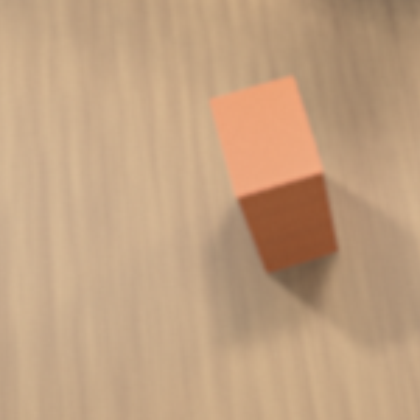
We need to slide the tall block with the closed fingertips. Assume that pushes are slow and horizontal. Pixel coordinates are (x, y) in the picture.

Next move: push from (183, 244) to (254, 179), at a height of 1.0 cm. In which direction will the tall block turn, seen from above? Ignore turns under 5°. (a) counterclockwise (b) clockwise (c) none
b
